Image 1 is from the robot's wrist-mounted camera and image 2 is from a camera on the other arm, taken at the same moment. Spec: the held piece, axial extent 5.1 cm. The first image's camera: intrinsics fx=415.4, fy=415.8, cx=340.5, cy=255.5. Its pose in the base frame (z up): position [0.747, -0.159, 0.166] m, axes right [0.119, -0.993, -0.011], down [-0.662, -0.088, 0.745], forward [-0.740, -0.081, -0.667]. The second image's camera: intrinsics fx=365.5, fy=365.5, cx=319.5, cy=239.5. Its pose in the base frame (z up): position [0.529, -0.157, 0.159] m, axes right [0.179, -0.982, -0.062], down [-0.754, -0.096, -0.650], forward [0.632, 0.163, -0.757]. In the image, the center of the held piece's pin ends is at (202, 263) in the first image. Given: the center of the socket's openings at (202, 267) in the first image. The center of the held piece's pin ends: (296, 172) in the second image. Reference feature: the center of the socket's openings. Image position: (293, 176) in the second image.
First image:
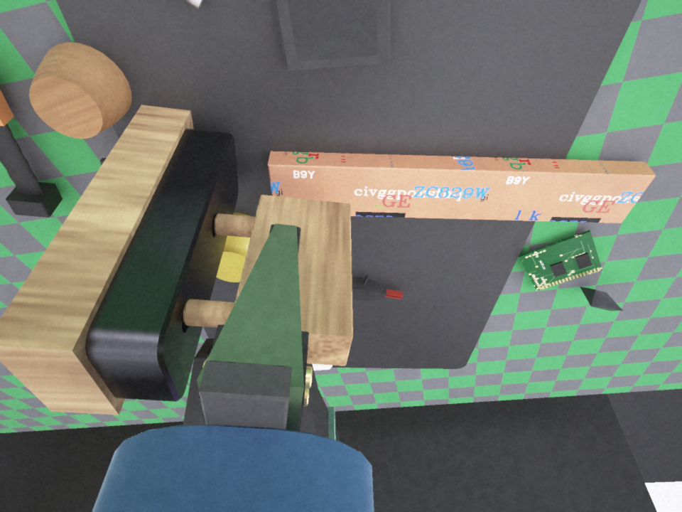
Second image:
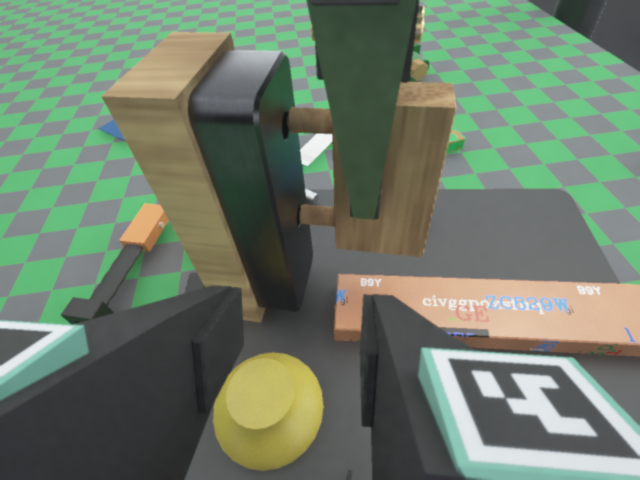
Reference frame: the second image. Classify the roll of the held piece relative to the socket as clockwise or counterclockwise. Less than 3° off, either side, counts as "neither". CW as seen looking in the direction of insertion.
clockwise

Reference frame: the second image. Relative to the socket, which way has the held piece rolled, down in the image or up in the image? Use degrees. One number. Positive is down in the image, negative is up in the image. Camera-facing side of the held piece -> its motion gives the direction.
-4

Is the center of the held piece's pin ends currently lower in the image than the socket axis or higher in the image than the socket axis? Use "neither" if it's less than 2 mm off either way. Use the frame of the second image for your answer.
neither

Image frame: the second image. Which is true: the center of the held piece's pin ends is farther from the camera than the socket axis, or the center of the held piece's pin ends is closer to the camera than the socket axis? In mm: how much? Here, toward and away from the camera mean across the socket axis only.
farther, 1.8 mm

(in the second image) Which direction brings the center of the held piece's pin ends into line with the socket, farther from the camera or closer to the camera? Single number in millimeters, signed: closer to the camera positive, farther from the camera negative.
+1.8

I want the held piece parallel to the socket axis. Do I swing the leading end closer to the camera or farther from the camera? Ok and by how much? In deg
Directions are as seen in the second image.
0°
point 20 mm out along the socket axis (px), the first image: (259, 272)
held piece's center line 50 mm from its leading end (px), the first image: (346, 275)
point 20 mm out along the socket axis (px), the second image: (346, 180)
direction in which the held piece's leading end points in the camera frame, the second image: [-0.98, -0.10, 0.16]
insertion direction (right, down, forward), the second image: [-0.98, -0.10, 0.16]
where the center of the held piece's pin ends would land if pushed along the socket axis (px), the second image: (294, 172)
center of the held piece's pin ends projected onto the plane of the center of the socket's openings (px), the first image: (201, 263)

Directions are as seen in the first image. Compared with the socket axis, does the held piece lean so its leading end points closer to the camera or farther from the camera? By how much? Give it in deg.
0°

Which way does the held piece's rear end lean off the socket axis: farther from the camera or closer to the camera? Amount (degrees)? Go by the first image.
0°

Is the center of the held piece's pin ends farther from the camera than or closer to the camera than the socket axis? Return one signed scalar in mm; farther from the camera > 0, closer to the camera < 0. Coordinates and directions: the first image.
-1.9
